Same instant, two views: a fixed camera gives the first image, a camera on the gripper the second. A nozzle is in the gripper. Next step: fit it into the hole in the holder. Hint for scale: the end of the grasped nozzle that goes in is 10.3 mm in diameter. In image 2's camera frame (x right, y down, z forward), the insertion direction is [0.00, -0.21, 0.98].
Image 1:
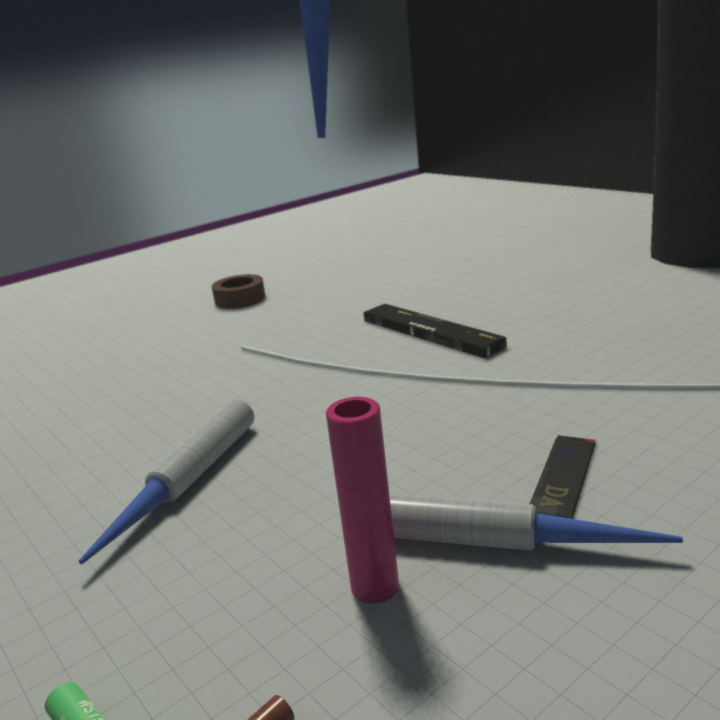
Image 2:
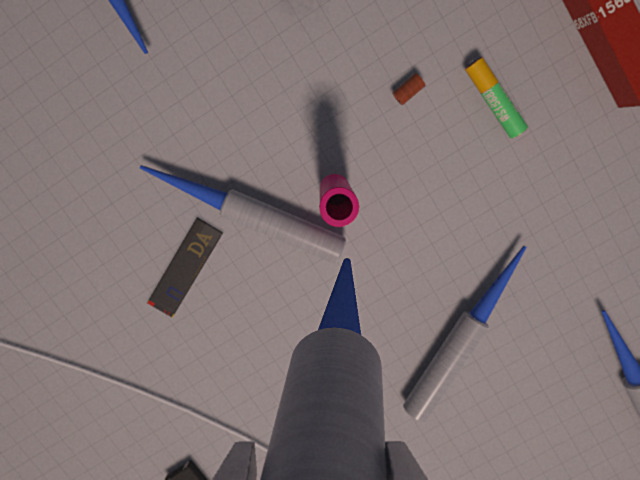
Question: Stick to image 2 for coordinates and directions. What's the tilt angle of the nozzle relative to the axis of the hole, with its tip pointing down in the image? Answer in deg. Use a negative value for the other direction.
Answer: -8
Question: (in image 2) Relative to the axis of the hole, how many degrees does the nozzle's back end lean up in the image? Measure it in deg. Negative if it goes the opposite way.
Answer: -8
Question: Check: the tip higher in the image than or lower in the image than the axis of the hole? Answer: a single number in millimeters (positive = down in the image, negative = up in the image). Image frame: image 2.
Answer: 3.0
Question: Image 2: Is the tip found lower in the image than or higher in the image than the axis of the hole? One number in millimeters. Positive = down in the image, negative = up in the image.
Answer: 3.0
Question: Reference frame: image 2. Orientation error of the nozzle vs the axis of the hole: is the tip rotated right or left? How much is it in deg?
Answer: Right, 5°
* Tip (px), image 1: (321, 138)
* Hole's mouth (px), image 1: (352, 408)
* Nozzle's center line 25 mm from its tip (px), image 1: (316, 35)
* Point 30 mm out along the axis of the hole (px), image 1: (341, 316)
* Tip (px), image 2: (346, 261)
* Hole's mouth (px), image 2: (339, 207)
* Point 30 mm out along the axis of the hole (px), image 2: (342, 219)
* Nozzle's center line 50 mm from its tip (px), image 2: (335, 372)
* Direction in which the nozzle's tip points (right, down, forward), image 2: [0.09, -0.34, 0.94]
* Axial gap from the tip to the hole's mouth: 79.5 mm
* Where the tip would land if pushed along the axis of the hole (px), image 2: (337, 214)
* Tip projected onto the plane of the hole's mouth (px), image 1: (354, 403)
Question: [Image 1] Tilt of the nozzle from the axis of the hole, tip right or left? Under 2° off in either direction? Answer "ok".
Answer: Left
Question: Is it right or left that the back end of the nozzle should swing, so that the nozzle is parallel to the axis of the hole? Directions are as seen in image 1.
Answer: Left
